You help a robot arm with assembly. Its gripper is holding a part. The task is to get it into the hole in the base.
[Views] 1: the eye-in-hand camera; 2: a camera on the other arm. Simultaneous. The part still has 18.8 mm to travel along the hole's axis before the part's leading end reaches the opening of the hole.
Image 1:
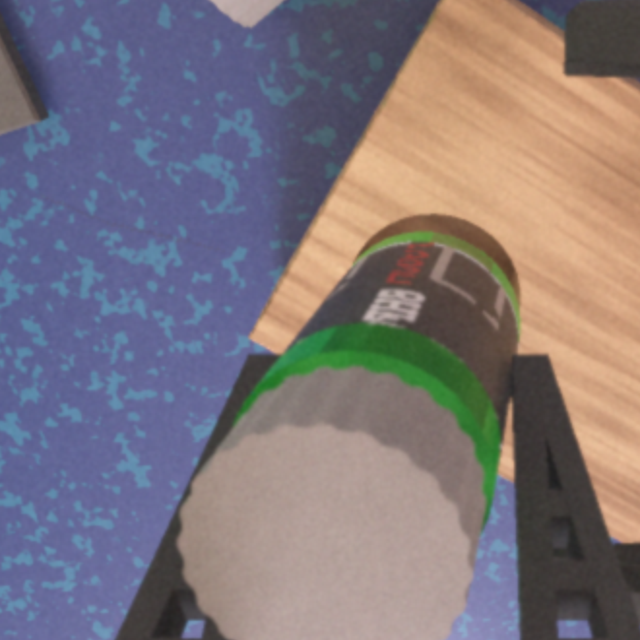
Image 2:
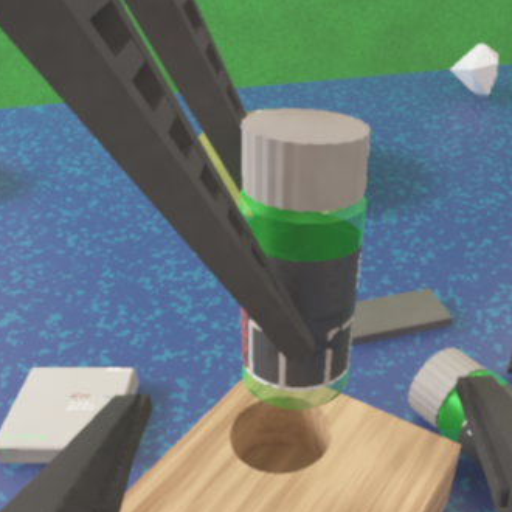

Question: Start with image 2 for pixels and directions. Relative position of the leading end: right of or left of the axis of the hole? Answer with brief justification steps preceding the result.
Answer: Leading end at [295, 381], hole at [281, 432]
Gap along the axis ≈ 18.8 mm
Pushed straight in, it lands at [296, 432]
Its miss has a component of 15.4 px right
Scale that way ≈ 3.8 px/mm
Offset = 15.4 / 3.8 = 4.1 mm
Answer: Right
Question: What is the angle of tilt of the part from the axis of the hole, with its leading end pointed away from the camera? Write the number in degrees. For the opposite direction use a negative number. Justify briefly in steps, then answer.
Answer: If it were straight, the part would be seen about 46° from end-on
It's seen about 52° from end-on
Its back end leans 52 - 46 = 6° away from the camera, so its leading end points towards the camera
Answer: -6
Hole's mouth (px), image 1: [433, 298]
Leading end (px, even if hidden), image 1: [428, 319]
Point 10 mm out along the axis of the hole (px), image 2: [279, 406]
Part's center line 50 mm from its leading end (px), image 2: [304, 179]
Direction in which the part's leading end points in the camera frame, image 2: [-0.06, 0.81, 0.58]
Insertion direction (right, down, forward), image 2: [-0.01, 0.75, 0.66]
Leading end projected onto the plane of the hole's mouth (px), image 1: [433, 273]
